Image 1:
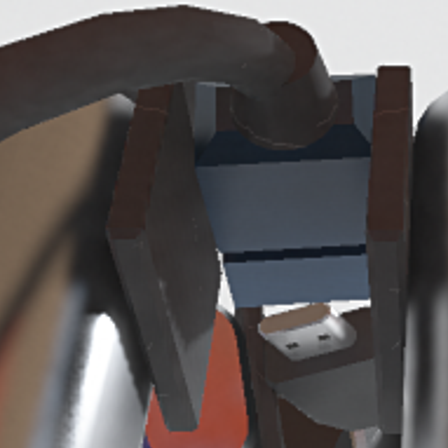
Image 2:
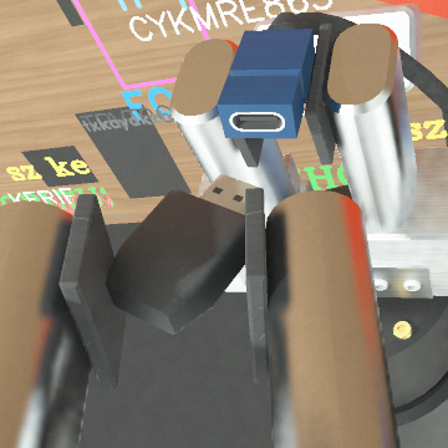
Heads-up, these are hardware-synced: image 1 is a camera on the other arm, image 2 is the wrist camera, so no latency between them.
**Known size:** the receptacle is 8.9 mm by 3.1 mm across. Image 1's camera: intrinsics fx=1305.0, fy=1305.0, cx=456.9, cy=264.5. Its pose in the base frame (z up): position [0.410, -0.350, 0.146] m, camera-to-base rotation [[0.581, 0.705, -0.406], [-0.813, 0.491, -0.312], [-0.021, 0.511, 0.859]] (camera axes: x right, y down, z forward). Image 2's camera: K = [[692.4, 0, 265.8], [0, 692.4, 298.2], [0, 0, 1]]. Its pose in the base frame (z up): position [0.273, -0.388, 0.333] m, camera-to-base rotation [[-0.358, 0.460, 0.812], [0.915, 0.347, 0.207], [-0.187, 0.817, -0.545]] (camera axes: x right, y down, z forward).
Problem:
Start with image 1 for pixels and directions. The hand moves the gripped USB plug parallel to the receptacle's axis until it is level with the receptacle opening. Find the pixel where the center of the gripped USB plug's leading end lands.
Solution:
(272,211)
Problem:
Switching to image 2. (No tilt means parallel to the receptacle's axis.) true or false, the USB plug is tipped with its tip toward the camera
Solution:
true
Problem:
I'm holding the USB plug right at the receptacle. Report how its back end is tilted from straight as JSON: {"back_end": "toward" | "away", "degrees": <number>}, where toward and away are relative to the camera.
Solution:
{"back_end": "away", "degrees": 10}
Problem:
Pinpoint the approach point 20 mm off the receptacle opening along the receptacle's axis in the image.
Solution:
(231,204)
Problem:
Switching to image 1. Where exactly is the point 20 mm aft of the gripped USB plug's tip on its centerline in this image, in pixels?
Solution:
(370,387)
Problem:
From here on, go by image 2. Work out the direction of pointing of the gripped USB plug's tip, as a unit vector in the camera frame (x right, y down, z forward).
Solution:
[0.53, -0.73, 0.44]
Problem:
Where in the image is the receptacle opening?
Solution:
(257,121)
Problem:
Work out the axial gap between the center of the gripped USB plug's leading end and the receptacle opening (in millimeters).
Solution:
21.8 mm
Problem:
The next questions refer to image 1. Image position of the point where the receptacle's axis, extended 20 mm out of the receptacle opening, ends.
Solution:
(325,359)
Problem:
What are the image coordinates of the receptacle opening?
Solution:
(310,265)
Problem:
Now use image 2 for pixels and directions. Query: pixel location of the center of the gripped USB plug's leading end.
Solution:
(242,185)
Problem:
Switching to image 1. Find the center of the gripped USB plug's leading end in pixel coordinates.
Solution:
(293,318)
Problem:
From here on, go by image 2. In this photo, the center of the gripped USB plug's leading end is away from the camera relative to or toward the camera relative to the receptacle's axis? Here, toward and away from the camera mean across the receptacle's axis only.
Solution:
toward
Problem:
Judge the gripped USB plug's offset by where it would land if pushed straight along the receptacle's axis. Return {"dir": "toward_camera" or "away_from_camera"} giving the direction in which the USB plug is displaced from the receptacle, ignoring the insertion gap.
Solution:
{"dir": "toward_camera"}
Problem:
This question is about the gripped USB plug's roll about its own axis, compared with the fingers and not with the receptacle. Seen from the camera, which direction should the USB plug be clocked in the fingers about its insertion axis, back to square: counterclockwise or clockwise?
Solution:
clockwise
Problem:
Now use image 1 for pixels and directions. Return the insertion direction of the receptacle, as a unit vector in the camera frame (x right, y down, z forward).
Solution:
[0.02, -0.47, -0.88]
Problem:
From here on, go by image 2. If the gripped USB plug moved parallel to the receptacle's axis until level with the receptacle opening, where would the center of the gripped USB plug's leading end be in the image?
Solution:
(270,93)
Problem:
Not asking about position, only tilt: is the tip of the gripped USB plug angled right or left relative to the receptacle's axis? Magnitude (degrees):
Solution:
right, 19°
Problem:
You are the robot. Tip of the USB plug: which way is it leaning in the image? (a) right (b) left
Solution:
a
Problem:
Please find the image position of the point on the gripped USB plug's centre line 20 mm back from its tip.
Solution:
(160,282)
